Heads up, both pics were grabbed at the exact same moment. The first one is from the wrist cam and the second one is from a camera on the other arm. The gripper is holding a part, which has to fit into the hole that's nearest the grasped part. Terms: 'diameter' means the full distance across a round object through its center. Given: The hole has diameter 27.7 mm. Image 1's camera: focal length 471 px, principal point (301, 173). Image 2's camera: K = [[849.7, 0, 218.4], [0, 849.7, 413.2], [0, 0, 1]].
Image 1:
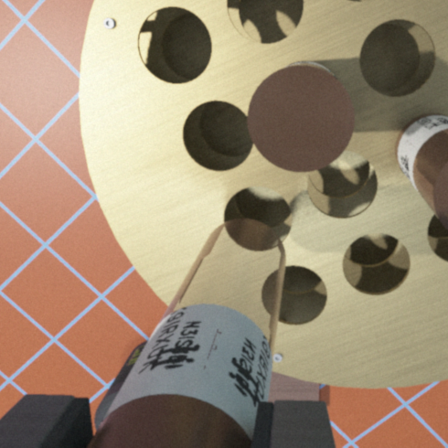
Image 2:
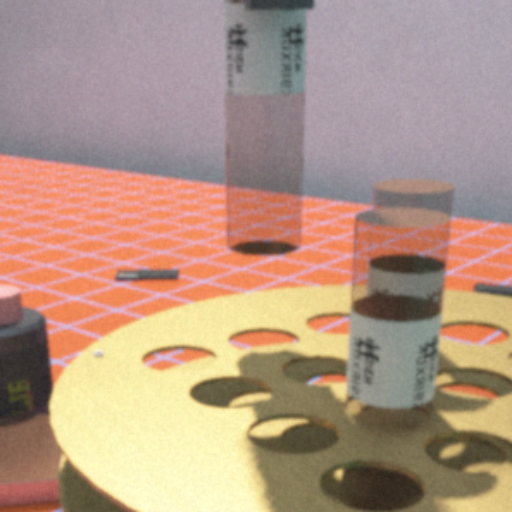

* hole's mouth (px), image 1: (257, 219)
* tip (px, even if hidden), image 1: (245, 256)
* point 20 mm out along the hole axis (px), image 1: (251, 238)
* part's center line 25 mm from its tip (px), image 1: (232, 294)
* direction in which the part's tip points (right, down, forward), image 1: [0.02, -0.25, 0.97]
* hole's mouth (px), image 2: (263, 339)
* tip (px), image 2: (263, 248)
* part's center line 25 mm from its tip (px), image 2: (264, 178)
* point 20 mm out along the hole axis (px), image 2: (264, 289)
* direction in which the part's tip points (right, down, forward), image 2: [0.02, 0.91, 0.42]
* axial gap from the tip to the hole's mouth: 35.5 mm
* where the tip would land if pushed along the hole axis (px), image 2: (263, 339)
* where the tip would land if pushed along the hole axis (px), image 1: (257, 219)
